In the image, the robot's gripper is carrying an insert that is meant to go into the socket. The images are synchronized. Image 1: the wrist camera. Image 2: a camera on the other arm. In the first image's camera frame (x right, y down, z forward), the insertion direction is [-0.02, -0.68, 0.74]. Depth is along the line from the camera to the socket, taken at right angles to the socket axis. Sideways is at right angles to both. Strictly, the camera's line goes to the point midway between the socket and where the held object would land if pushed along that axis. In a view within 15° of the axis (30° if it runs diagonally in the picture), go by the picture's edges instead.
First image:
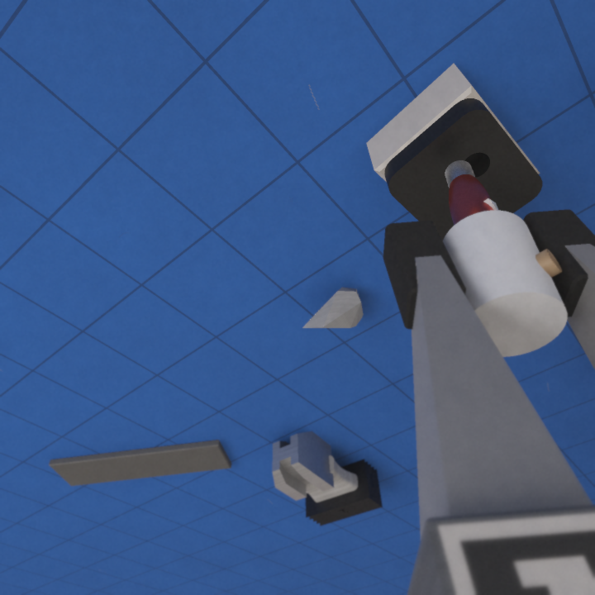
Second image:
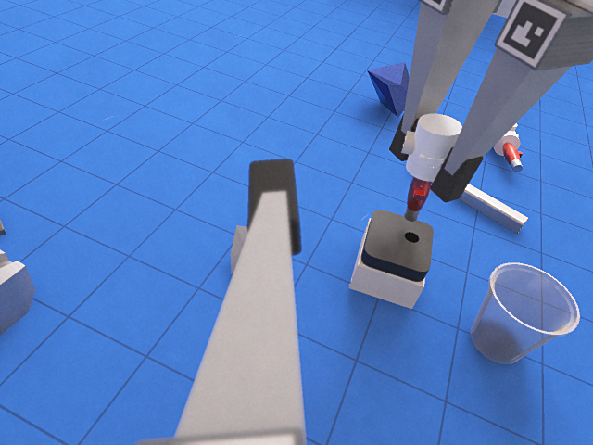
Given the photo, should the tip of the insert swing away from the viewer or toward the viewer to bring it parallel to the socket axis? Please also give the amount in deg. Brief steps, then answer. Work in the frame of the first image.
If it were straight, the insert would be seen about 34° from end-on
It's seen about 35° from end-on
Its rear end leans 35 - 34 = 1° away from the viewer, so its tip points toward the viewer
Answer: Away, 1 degree

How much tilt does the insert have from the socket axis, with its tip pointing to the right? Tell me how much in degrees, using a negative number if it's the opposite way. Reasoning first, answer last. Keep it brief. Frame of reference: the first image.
Tip at [458, 171]
50 mm back along its center line: [511, 322]
If it were straight, that would be at [534, 310]
The difference has a component of 25.7 px to the left
At about 6.1 px/mm, that's 25.7 / 6.1 = 4.2 mm
Its rear end leans asin(4.2 / 50) = 5° that way, so its tip points to the right
Answer: 5

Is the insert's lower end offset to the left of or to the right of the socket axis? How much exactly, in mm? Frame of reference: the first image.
Left, 4.3 mm

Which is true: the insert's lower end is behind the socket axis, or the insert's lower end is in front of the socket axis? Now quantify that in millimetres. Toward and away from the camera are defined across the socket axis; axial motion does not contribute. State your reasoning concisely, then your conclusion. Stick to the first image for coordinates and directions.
The first image: tip at [458, 171], socket at [476, 165]
The second image: tip at [410, 217], socket at [411, 237]
Let g be the gap along the axis, d the offset away from the first image's camera, and s the offset to the right in the first image
s ≈ -4.3 mm
In the first image it looks -1.2 mm out along the axis: 0.56 g + 0.83 d + 0.02 s = -1.2
In the second image it looks 8.6 mm out along the axis: 0.76 g - 0.65 d + 0.02 s = 8.6
Solving: g = 6.5 mm, d = -5.7 mm
Answer: In front, 5.7 mm

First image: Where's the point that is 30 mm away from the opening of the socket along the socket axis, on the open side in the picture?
[516, 231]

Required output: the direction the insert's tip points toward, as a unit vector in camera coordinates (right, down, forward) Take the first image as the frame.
[0.04, -0.72, 0.69]

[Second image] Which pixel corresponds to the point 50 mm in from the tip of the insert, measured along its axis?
[439, 126]

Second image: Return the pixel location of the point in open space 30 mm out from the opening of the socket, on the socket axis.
[434, 190]

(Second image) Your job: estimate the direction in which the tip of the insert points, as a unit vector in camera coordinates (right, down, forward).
[-0.05, 0.74, 0.67]

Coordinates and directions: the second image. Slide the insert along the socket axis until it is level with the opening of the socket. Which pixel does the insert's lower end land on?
[406, 226]

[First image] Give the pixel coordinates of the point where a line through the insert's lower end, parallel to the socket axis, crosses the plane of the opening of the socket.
[451, 158]
